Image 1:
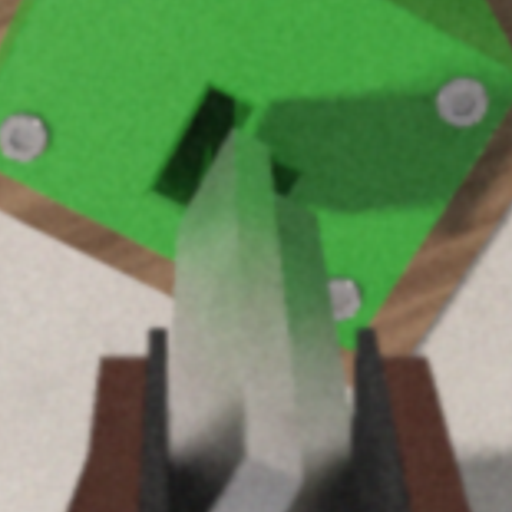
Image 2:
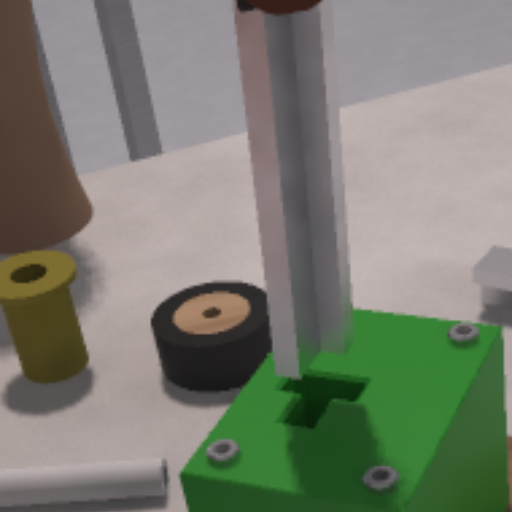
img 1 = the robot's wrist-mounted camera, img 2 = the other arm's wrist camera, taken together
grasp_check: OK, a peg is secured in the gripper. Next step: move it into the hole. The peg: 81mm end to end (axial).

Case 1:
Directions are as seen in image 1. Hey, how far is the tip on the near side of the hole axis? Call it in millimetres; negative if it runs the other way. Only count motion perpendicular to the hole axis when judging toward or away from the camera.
-0.6
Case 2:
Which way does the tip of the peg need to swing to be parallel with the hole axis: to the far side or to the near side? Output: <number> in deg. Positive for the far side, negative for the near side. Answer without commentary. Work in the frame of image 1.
-3
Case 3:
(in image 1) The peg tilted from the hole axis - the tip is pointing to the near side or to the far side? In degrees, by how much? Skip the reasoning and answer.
3 deg to the far side
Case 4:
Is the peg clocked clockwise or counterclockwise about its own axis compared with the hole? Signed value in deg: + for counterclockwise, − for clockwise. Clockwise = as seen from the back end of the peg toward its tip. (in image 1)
0
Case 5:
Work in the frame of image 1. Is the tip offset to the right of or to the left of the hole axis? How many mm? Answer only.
2.2 mm right
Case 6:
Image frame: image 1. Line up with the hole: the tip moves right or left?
Left
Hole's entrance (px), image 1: (235, 169)
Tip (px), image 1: (256, 204)
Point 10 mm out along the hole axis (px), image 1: (236, 200)
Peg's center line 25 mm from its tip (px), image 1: (262, 284)
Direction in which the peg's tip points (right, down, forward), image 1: [0.01, -0.44, 0.90]
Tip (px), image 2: (303, 355)
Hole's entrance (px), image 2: (313, 398)
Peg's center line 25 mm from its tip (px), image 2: (290, 216)
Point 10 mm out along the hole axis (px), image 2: (305, 349)
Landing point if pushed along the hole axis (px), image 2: (311, 406)
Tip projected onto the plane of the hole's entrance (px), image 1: (254, 173)
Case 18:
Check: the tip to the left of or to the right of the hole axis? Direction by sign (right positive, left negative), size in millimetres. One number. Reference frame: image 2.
-0.5
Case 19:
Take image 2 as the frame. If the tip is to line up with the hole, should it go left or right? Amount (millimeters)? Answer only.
0.5 mm right
